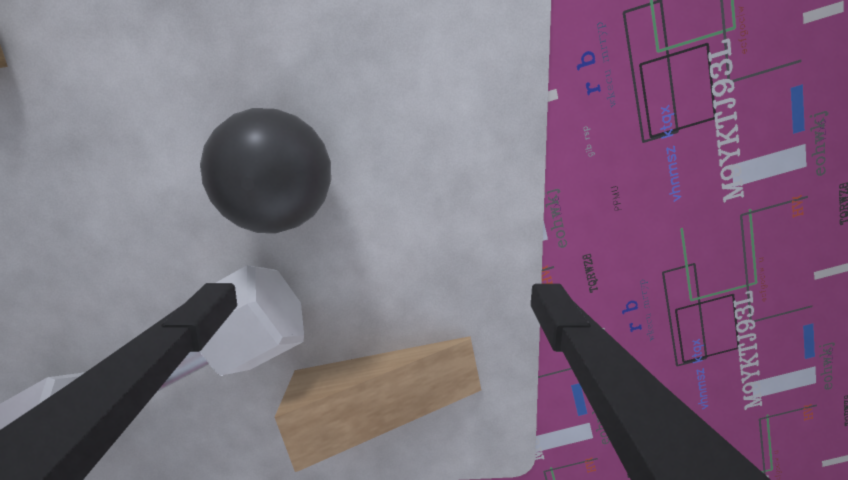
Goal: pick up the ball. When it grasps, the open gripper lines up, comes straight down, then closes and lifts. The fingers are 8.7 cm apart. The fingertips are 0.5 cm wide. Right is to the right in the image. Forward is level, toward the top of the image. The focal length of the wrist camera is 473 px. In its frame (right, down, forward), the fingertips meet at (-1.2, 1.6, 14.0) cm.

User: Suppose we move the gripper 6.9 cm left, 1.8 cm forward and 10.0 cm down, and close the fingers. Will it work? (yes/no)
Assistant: yes

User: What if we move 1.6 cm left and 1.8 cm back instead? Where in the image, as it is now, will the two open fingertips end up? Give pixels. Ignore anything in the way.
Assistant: (191, 348) and (474, 348)

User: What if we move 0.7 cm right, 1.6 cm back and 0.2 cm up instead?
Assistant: (263, 345) and (550, 345)

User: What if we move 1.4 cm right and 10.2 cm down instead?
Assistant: (339, 209) and (512, 209)

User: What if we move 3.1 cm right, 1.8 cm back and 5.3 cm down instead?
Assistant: (363, 279) and (572, 280)

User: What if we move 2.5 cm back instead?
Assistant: (246, 368) and (525, 368)

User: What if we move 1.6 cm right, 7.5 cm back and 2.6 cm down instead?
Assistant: (323, 439) and (541, 438)

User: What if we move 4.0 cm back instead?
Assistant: (252, 409) and (522, 409)

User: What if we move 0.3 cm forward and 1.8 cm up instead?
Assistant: (210, 312) and (547, 313)
